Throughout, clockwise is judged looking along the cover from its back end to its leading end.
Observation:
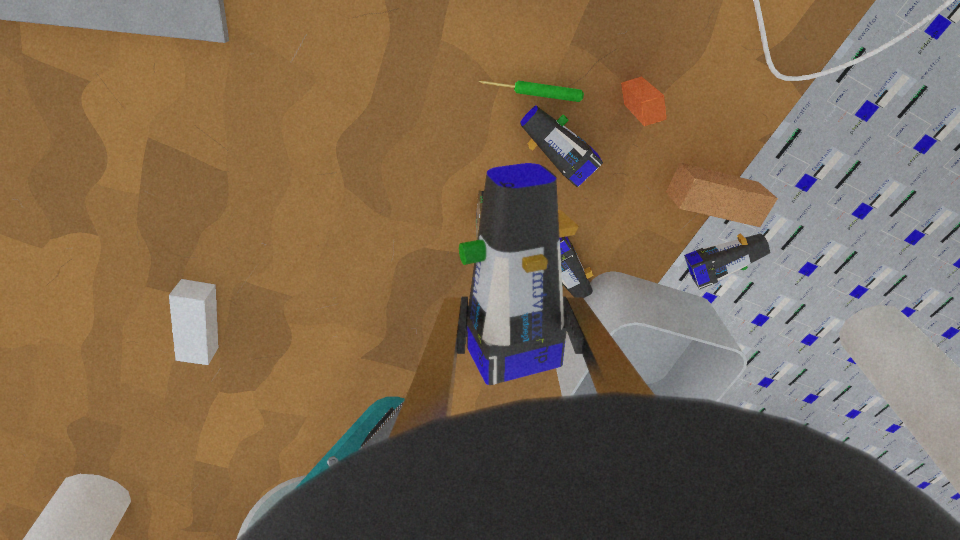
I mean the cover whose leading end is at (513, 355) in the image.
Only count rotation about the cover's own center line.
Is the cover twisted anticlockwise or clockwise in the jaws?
anticlockwise
